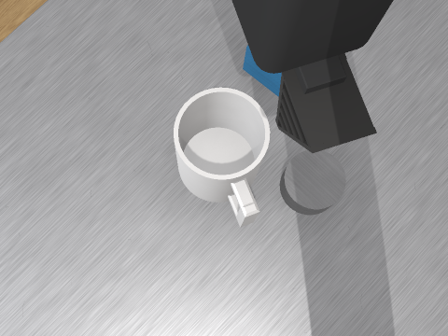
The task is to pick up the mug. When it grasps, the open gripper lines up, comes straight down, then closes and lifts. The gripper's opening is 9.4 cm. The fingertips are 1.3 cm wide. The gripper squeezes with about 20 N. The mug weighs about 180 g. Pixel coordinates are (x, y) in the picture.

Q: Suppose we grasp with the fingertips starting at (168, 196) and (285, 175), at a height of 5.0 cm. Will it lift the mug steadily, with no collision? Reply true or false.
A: true
